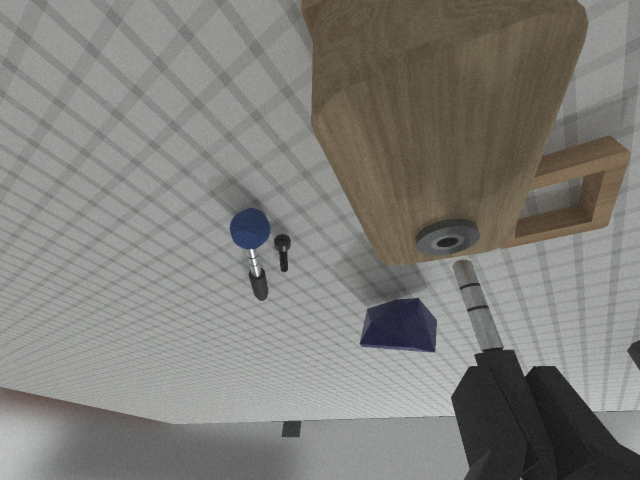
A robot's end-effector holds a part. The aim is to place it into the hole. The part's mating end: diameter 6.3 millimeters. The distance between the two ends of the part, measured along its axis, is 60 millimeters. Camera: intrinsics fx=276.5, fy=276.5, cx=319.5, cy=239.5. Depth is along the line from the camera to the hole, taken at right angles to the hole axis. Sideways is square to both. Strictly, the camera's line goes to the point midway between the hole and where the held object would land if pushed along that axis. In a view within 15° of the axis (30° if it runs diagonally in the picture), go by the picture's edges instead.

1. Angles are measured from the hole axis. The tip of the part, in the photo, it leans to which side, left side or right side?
left
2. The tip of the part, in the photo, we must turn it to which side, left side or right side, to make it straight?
right
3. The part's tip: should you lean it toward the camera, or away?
away
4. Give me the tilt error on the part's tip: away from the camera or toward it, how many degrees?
Toward the camera, 2°
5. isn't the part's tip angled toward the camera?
yes
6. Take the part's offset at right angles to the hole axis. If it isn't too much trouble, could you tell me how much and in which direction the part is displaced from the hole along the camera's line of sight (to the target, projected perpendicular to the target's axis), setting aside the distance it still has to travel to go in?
11.5 mm away from the camera
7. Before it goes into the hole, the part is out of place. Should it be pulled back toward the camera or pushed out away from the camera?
Pulled back
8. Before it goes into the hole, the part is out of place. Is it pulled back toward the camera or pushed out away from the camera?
Pushed out
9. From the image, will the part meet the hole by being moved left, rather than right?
Yes
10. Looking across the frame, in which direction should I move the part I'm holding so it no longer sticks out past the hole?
To the left.
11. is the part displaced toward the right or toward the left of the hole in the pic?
toward the right
